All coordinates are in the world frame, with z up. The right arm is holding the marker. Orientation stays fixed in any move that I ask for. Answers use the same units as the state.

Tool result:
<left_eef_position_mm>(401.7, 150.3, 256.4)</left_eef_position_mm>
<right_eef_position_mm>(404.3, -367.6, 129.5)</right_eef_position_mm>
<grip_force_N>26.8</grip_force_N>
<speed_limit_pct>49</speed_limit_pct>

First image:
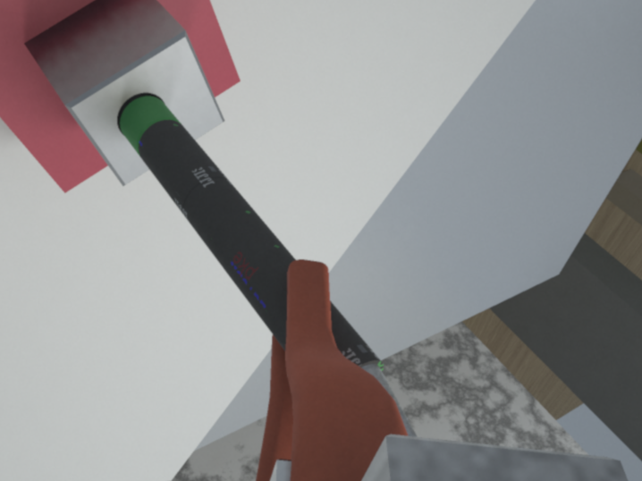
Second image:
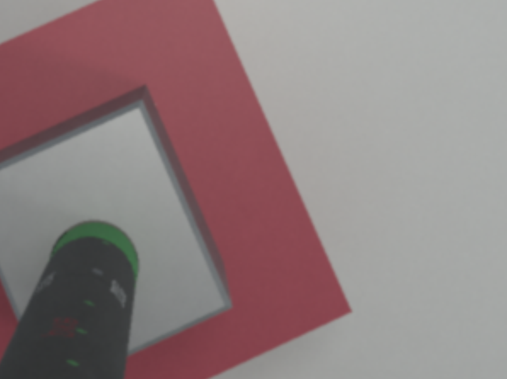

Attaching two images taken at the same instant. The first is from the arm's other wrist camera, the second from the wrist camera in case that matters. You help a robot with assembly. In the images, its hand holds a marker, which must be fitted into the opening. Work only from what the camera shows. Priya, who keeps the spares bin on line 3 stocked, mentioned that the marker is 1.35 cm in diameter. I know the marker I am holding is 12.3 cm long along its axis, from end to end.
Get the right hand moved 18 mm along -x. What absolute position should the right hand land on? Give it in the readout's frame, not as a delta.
(386.3, -367.6, 129.5)
